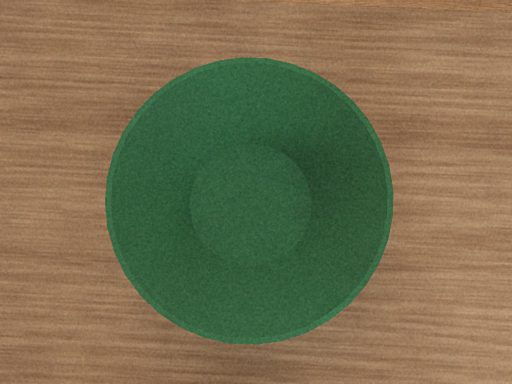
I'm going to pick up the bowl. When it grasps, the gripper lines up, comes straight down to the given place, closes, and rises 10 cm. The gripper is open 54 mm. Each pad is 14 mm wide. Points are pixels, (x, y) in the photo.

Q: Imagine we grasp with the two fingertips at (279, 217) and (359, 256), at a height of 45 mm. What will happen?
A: A finger hits the bowl on the way in.
